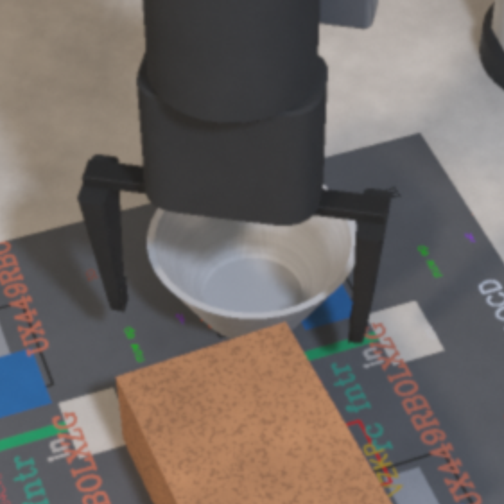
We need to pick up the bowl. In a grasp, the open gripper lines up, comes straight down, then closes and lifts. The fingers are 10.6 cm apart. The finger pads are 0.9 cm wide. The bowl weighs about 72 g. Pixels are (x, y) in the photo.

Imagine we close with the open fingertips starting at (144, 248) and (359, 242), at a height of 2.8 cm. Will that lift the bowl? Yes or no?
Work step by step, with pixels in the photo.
Way in: clear.
The fingers overlap it by 1.5 cm from their tips.
Width at the pads: 10.0 cm
Once gripped, the pads press on it about 10° from head-on.
Weight: about 72 g
Center of mass: (253, 272), 1.0 cm horizontally from the middle of where it's gripped
The pads can hold that.
Answer: Yes
